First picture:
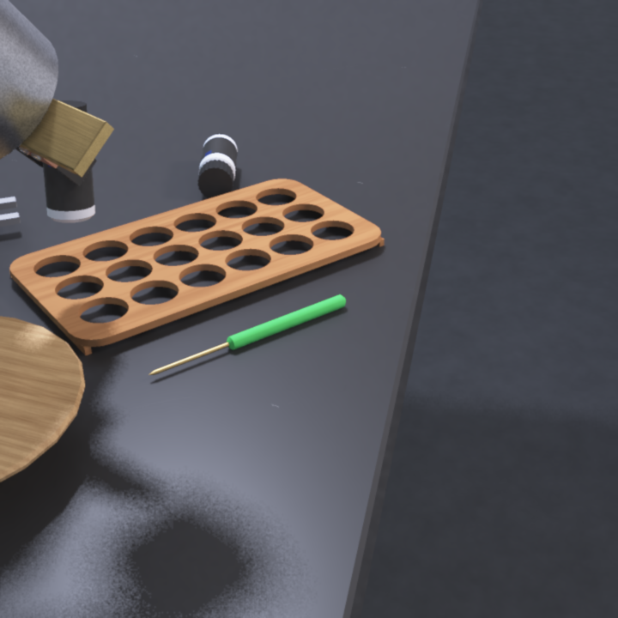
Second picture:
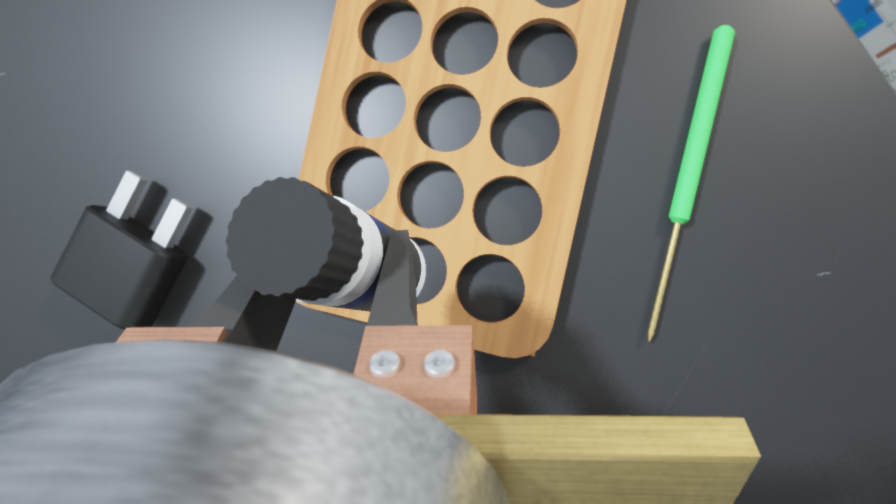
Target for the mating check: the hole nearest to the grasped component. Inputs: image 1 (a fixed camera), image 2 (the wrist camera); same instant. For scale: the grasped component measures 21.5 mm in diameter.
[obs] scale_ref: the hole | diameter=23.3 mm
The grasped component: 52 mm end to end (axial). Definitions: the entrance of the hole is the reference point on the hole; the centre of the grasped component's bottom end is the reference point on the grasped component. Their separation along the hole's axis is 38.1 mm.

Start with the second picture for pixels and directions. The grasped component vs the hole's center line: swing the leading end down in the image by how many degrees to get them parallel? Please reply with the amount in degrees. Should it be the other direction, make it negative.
-9
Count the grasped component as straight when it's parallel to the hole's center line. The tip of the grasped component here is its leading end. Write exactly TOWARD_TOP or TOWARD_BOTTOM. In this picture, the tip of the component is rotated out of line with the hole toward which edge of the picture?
TOWARD_BOTTOM
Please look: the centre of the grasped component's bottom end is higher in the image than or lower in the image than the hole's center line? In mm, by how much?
Higher, 0.3 mm
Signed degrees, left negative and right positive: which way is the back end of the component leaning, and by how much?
-5°
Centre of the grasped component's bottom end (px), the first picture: (71, 217)
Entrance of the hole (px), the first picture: (79, 287)
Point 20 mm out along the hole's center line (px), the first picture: (73, 250)
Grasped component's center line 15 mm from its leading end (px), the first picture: (69, 185)
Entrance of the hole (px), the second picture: (413, 270)
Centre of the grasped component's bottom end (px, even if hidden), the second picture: (389, 272)
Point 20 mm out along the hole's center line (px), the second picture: (398, 272)
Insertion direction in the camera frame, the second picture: [0.16, 0.02, 0.99]
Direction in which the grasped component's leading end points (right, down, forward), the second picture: [0.24, 0.17, 0.96]
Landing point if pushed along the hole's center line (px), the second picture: (420, 270)
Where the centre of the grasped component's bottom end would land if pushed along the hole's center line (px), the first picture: (83, 288)
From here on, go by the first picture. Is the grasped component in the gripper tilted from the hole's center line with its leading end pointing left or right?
Left
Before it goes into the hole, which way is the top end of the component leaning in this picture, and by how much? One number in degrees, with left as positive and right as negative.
-5°
